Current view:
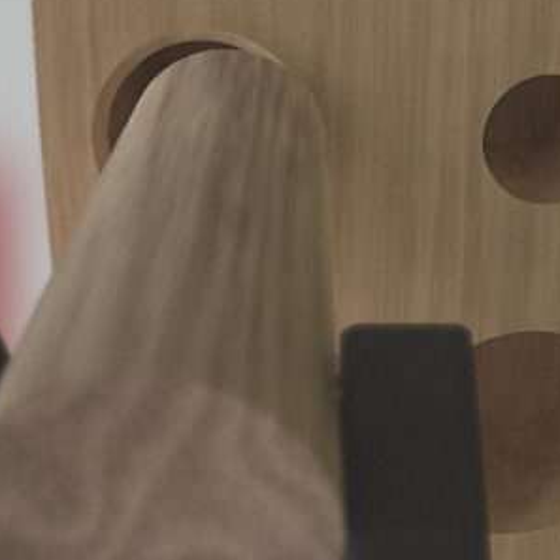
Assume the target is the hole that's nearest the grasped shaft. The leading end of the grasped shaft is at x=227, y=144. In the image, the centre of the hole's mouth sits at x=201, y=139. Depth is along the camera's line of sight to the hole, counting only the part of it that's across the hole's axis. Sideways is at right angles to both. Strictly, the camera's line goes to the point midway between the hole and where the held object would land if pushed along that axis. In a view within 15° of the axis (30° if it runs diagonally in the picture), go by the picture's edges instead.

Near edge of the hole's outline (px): x=232, y=48
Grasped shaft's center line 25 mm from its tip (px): x=211, y=217
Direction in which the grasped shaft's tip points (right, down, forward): [0.00, -0.40, 0.92]
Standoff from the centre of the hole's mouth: 2.6 mm
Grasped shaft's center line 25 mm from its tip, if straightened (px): x=210, y=202
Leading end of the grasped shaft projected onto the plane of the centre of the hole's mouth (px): x=229, y=139
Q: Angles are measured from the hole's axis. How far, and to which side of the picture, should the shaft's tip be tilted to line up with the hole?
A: 2° to the right
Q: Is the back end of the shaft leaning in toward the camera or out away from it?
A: away
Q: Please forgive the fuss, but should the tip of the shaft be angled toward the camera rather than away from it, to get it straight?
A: No
